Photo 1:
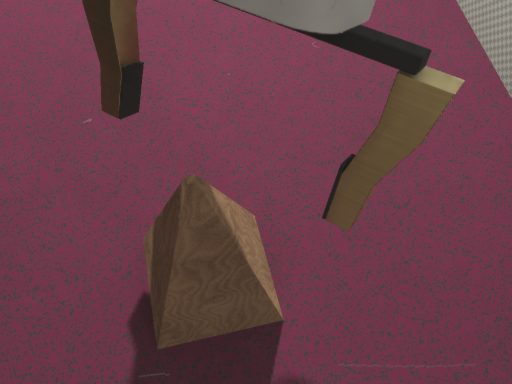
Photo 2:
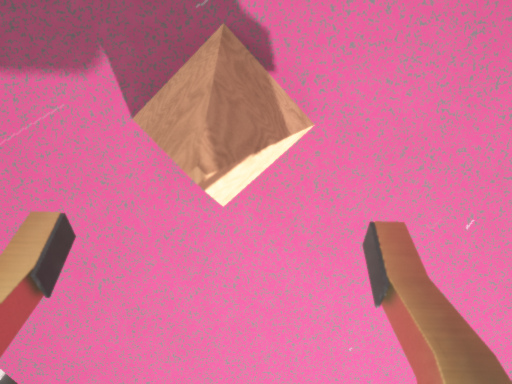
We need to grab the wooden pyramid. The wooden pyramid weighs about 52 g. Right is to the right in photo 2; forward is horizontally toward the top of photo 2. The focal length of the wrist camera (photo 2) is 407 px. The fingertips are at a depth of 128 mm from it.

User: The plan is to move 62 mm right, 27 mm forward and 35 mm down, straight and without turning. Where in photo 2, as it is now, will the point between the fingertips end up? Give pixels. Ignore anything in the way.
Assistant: [392, 122]

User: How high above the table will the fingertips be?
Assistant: 25 mm

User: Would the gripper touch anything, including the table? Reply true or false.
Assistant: true
